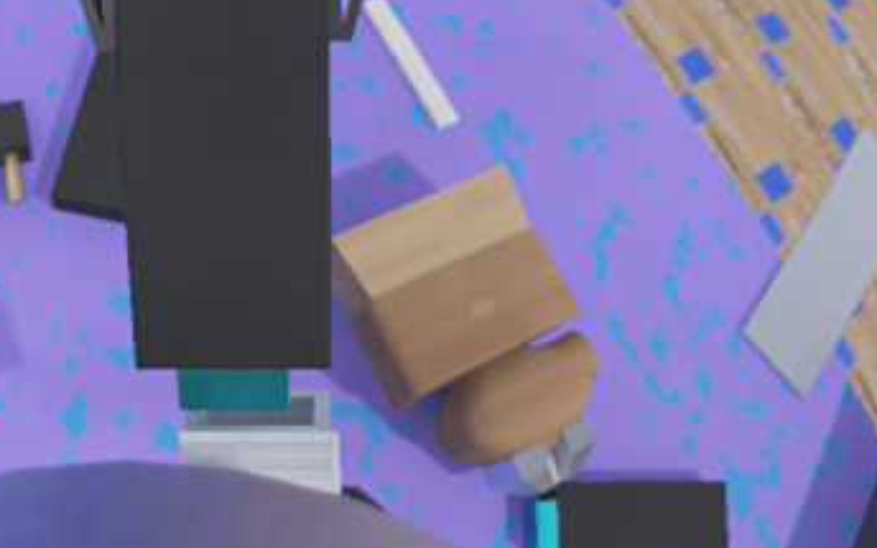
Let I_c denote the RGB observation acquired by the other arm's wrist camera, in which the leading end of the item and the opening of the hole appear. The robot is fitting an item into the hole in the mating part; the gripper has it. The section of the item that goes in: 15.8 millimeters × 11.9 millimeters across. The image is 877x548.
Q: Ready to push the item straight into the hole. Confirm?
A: No. Move the item 3.1 mm to the right and 2.6 mm further from the camera. Then push it straight in.

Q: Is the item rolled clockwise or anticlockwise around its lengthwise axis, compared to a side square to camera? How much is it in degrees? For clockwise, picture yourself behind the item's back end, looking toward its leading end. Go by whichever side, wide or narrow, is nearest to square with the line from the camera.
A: Clockwise, 7 degrees
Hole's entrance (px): [258, 409]
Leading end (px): [237, 397]
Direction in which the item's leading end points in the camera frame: [0.02, 0.92, 0.40]
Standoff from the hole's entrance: 3.0 mm
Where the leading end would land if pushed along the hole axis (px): [238, 416]
